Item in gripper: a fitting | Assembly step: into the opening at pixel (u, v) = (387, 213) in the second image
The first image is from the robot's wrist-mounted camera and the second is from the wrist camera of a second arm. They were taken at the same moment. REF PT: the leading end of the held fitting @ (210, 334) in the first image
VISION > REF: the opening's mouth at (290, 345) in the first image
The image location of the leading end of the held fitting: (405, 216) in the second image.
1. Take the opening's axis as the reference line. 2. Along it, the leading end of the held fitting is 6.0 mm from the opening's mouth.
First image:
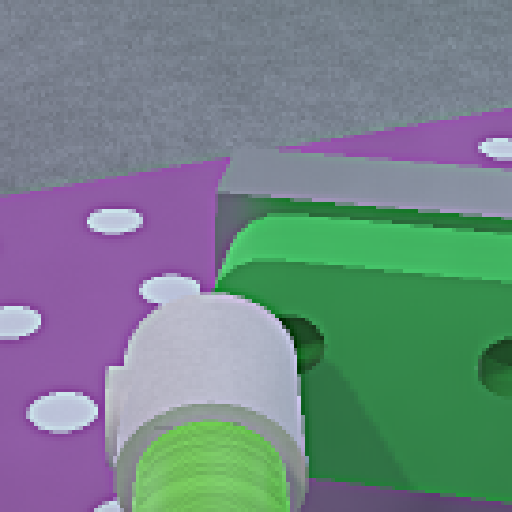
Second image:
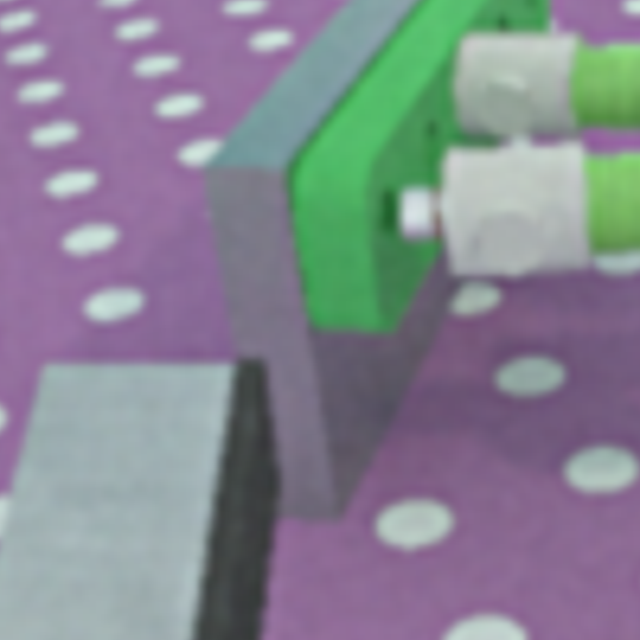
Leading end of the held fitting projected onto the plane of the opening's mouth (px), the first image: (220, 308)
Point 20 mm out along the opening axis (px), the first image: (262, 438)

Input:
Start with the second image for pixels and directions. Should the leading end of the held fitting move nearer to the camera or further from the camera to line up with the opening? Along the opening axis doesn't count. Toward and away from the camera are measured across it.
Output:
Further
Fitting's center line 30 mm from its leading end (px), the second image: (596, 206)
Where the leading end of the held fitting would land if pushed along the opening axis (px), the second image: (368, 214)

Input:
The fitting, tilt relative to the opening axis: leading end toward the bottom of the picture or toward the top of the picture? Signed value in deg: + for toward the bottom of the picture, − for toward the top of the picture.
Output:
5

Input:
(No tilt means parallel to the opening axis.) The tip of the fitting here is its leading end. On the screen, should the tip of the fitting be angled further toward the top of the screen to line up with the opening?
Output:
Yes
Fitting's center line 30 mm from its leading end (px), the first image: (210, 491)

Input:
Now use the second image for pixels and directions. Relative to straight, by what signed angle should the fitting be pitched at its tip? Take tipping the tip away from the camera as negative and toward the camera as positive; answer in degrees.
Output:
-10°

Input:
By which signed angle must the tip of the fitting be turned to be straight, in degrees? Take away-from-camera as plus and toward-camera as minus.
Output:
+10°
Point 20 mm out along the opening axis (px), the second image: (506, 217)

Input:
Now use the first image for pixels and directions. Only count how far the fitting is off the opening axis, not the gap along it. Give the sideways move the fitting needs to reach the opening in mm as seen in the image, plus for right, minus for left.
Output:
+9.4 mm

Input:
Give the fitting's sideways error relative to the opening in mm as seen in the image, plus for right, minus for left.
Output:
-9.4 mm

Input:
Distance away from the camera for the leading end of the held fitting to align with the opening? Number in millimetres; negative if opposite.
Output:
1.7

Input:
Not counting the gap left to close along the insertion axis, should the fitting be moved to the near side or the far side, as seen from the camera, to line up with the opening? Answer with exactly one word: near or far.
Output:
far
